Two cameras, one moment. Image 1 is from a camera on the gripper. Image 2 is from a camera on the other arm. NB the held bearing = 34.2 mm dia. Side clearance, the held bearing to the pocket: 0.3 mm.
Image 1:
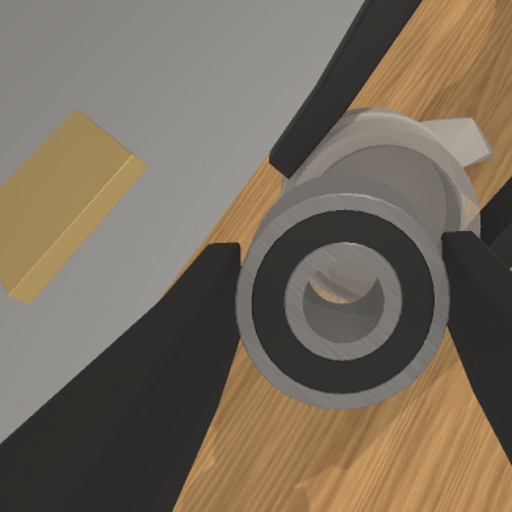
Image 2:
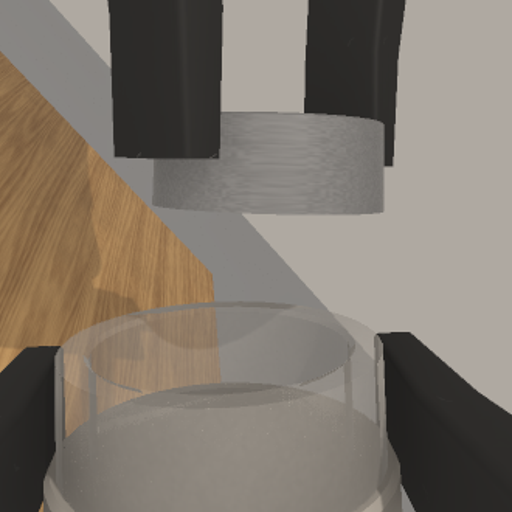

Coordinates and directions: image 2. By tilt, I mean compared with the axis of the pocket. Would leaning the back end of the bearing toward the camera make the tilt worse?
No
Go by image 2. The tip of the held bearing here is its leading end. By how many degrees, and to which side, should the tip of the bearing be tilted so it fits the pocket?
3° to the right
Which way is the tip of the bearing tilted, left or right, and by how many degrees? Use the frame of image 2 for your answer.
Left, 3 degrees
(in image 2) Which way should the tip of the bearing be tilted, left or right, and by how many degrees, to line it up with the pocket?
Right, 3 degrees
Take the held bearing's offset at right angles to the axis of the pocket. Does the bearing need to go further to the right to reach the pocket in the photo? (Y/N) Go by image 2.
N
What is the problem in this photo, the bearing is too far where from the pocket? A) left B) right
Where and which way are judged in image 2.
B
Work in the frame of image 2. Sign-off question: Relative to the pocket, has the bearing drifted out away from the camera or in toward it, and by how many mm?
Out away from the camera, 8 mm
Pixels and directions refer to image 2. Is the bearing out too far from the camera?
Yes
